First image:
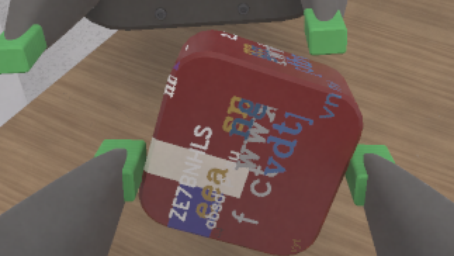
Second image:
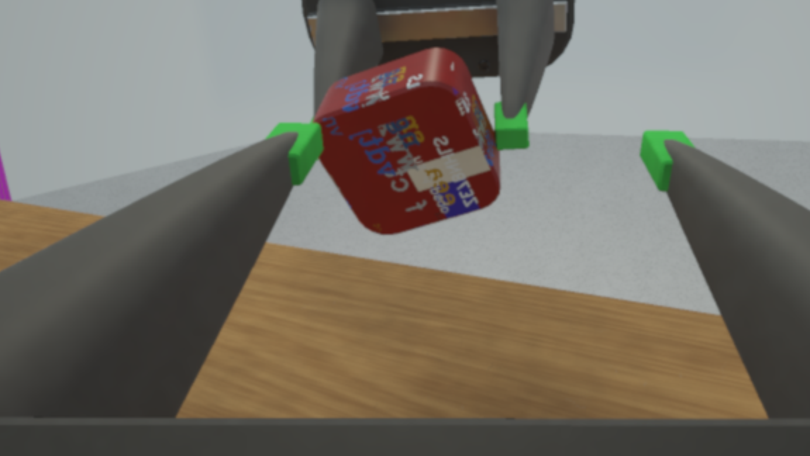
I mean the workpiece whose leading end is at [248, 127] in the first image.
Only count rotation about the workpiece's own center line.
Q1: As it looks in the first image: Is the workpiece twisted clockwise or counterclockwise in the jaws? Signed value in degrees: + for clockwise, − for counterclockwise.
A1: +16
